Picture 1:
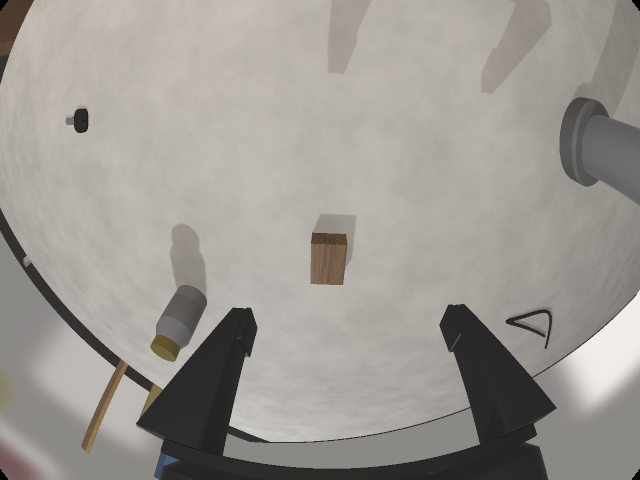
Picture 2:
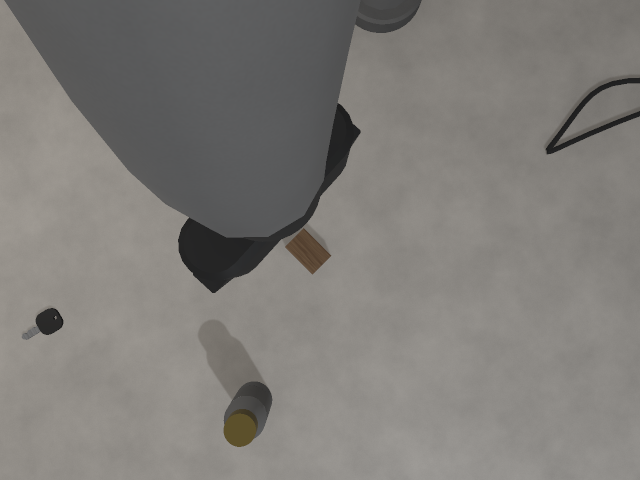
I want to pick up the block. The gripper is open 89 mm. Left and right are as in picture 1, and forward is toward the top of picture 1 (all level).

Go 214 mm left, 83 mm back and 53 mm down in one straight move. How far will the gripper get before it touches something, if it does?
About 216 mm
